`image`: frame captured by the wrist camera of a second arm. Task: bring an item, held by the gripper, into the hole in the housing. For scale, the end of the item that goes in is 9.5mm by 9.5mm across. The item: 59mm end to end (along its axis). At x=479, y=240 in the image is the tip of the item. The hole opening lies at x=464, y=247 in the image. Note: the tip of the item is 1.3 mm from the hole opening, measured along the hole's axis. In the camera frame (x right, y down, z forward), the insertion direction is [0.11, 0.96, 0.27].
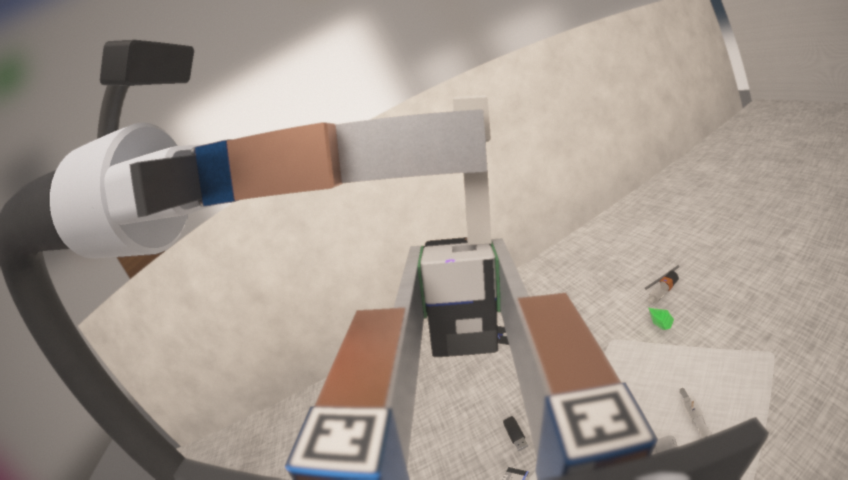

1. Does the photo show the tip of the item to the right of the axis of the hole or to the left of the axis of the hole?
right

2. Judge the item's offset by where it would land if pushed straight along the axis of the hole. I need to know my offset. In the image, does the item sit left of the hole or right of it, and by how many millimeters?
Right of it, 6 mm

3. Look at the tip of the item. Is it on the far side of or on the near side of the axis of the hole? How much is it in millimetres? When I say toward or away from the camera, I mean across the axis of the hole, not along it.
4 mm to the far side

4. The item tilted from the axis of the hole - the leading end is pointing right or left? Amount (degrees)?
1° left

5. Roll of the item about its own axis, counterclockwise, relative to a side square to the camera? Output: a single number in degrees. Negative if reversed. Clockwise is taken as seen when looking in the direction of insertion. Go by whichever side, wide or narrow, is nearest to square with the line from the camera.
4

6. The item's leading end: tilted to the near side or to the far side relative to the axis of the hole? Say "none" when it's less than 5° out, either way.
none

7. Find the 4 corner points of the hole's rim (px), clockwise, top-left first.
x=452, y=245, x=475, y=243, x=477, y=250, x=452, y=252

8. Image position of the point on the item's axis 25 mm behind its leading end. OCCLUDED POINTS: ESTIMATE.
x=475, y=181

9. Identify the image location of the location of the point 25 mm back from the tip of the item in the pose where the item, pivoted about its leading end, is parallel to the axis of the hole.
x=474, y=181

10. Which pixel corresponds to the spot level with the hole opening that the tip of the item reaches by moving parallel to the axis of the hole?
x=479, y=243

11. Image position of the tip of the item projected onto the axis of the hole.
x=464, y=244
